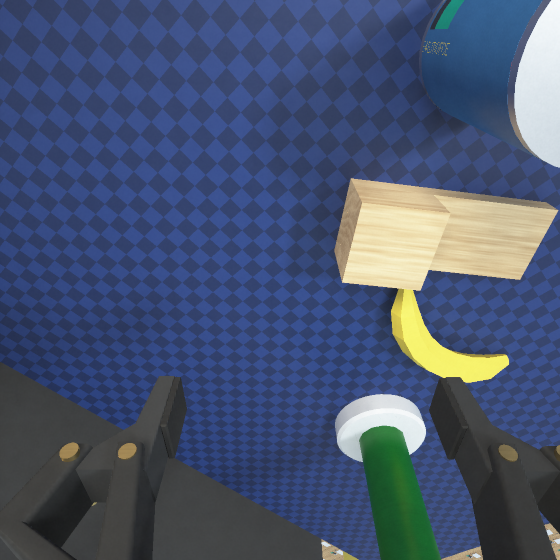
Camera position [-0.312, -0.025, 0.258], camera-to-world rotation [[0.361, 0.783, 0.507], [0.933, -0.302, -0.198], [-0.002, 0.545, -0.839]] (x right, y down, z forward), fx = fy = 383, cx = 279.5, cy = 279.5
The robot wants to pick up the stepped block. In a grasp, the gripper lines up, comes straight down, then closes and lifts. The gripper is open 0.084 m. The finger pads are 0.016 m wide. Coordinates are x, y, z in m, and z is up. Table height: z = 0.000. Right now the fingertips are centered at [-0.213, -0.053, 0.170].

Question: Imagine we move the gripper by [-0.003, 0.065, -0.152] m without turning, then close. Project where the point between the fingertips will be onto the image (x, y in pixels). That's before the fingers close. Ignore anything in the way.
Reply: [389, 175]

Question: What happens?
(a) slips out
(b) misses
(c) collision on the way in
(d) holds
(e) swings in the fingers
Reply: a
